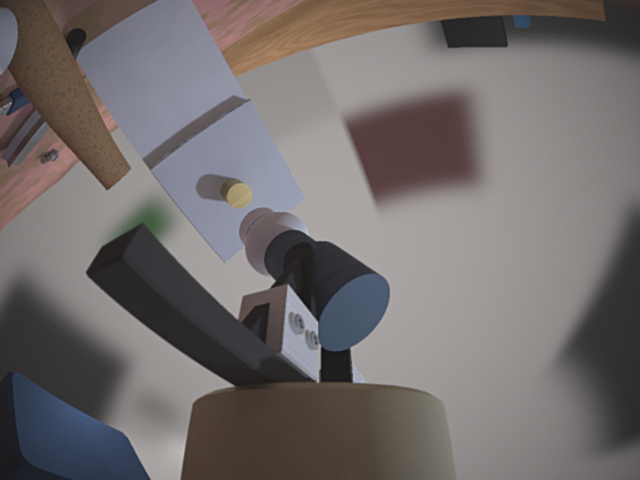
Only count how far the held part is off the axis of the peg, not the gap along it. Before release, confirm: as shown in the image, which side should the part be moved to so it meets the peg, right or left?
Right

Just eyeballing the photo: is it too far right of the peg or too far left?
It's too far left.

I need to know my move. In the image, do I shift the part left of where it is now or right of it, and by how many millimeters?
Right of it, 8.6 mm
